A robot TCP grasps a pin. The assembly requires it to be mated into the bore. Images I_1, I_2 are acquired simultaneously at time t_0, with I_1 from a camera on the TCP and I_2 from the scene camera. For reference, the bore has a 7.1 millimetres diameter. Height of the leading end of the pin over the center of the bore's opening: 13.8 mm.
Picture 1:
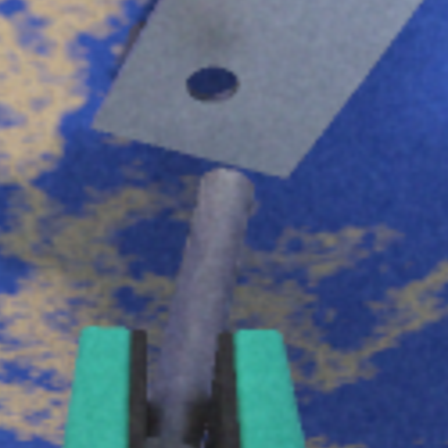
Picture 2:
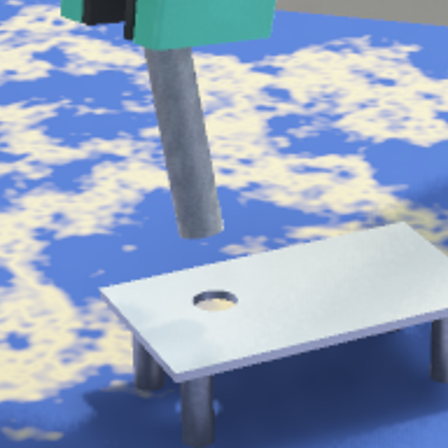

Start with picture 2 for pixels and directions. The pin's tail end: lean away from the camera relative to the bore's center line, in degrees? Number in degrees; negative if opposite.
8
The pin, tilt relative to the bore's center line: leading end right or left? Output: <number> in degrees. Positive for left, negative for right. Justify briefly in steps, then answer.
Leading end at (201, 231)
20 mm back along its center line: (177, 101)
If it were straight, that would be at (197, 105)
The difference has a component of 19.8 px left
At about 6.92 px/mm, that's 19.8 / 6.92 = 2.9 mm
Its tail end leans asin(2.9 / 20) = 8° that way, so its leading end points right
So: -8
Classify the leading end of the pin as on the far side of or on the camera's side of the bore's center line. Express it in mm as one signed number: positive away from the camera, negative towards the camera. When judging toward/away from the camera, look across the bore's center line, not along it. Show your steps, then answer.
Picture 2: leading end at (201, 231), bore at (214, 300)
Picture 1: leading end at (227, 186), bore at (212, 85)
Let g be the gap along the axis, d the offset away from picture 2's camera, and s the offset to the right in picture 2
s ≈ -1.7 mm
In picture 2 it looks 10.4 mm out along the axis: 0.89 g + 0.46 d = 10.4
In picture 1 it looks 12.9 mm out along the axis: 0.73 g - 0.51 d - 0.45 s = 12.9
Solving: g = 13.8 mm, d = -4.1 mm
So: -4.1
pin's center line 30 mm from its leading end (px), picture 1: (181, 394)
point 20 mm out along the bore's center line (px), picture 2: (211, 182)
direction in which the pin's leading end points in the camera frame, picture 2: [0.14, 0.90, 0.41]
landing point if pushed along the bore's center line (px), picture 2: (204, 313)
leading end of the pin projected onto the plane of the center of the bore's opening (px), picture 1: (223, 105)
